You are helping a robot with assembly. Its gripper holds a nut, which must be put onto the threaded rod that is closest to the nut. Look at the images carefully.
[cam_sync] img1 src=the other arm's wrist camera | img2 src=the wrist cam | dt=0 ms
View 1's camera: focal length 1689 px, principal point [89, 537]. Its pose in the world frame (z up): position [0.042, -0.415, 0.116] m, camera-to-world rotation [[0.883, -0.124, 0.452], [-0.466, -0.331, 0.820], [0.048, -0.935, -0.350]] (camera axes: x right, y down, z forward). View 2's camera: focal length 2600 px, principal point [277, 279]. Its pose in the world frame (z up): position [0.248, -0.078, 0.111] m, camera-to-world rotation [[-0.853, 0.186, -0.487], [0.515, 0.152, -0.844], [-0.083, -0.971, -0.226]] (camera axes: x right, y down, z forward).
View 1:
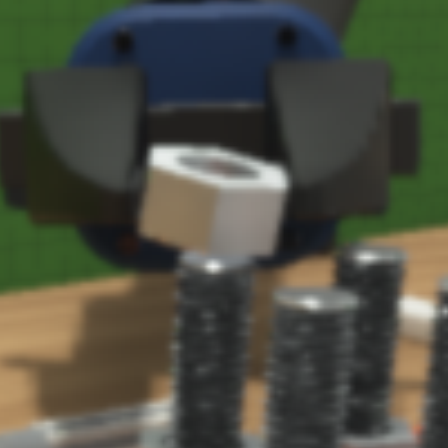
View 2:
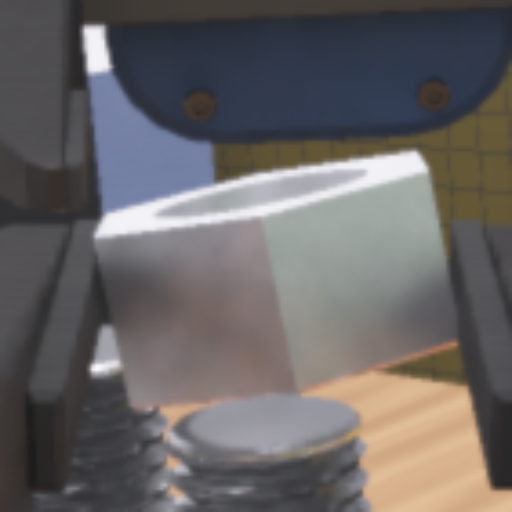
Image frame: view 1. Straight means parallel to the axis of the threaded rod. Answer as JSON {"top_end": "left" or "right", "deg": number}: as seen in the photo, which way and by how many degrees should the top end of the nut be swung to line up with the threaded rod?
{"top_end": "left", "deg": 7}

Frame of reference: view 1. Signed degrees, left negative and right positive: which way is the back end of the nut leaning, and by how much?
+7°

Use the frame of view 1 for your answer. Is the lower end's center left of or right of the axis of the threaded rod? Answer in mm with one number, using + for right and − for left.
-2.1

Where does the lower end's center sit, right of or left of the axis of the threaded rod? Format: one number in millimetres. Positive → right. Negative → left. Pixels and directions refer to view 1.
-2.1

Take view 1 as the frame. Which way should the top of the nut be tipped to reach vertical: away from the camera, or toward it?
away
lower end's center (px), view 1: [204, 235]
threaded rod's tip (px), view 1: [217, 258]
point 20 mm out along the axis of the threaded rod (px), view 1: [228, 119]
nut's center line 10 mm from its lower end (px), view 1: [218, 168]
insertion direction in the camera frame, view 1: [-0.05, 0.94, 0.35]
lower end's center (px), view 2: [295, 360]
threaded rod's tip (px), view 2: [264, 421]
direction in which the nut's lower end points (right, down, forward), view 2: [0.20, 0.97, 0.14]
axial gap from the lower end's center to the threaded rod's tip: 3.4 mm
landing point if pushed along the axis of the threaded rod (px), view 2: [300, 415]
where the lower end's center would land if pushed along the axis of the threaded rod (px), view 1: [203, 258]

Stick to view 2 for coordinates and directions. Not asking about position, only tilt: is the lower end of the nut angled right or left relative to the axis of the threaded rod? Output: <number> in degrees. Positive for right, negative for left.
+7

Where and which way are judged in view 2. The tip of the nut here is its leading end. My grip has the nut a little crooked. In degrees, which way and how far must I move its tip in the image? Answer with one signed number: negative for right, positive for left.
7°
